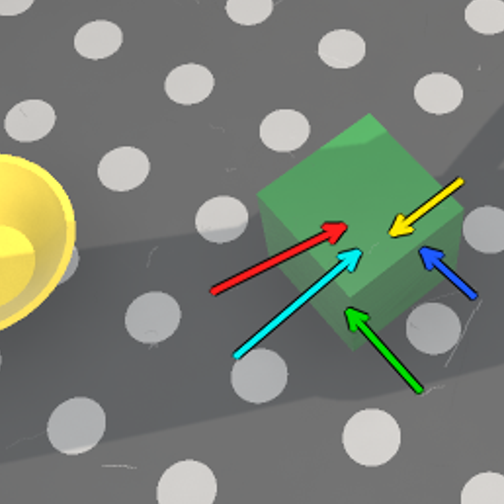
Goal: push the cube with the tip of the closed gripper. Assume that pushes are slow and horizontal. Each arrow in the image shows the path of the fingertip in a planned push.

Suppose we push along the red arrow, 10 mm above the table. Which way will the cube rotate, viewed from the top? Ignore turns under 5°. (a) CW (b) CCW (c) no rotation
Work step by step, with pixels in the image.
The push goes from [213, 291] to [342, 226].
In the image, it goes mostly right.
The center of mass is at [361, 233]. Projected to the push's height, it's at [361, 253].
The push's line passes above the center of mass.
Pushing right, above the center of mass, turns it clockwise.
Answer: a
